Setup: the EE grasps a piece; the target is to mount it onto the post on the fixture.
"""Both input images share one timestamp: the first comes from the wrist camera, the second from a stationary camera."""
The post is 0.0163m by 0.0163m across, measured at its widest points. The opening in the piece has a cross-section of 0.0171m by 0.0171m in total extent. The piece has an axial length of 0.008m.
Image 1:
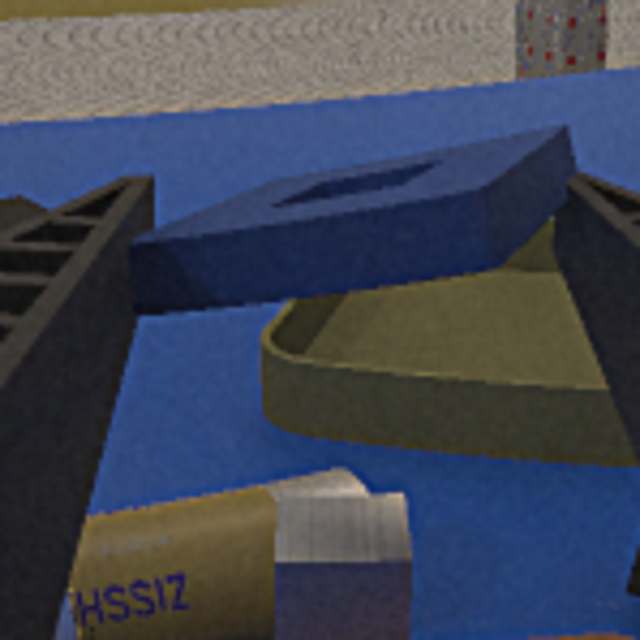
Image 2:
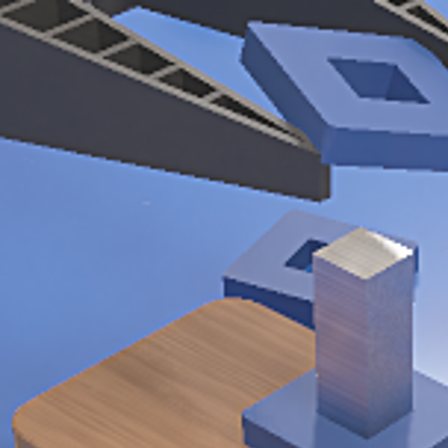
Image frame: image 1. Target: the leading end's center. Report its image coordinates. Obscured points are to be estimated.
x=374, y=251

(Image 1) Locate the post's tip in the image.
x=342, y=526

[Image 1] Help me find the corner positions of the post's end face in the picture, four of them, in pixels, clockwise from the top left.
x=277, y=494, x=403, y=493, x=412, y=560, x=274, y=561

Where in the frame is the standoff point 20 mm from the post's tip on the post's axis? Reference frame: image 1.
x=343, y=386

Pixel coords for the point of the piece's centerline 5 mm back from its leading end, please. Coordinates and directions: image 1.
x=365, y=211

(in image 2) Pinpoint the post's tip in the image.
x=363, y=252

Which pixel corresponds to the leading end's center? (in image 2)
x=367, y=117

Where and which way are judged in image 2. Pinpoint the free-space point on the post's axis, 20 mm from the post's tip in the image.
x=362, y=171

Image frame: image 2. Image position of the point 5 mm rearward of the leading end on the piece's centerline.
x=373, y=95

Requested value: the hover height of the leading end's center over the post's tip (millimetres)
35.6 mm

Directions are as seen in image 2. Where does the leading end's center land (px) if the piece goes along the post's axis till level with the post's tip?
x=368, y=266

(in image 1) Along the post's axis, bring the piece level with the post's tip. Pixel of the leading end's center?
x=370, y=507

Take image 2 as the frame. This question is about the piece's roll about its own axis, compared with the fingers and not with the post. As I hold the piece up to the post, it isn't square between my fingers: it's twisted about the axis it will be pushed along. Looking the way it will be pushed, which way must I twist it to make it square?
Counterclockwise

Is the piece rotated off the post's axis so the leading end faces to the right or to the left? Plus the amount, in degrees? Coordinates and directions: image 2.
Left, 16 deg

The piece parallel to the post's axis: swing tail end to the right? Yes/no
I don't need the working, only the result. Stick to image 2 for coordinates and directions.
No

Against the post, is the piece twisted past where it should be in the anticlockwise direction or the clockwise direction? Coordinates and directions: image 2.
clockwise

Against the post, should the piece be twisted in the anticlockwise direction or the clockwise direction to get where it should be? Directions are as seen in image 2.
anticlockwise

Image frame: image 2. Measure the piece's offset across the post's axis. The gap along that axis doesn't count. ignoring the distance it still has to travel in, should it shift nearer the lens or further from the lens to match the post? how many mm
further from the lens, 5.9 mm

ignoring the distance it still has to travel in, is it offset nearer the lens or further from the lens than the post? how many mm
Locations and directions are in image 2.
nearer the lens, 5.9 mm

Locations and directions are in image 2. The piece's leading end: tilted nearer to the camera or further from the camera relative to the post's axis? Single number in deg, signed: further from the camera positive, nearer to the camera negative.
-2

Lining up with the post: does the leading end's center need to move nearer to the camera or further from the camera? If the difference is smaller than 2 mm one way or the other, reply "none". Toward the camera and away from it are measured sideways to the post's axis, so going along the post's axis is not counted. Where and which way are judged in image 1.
Nearer

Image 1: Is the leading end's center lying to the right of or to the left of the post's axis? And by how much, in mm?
Right, 3.5 mm

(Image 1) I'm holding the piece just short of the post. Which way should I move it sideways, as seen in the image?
Left.
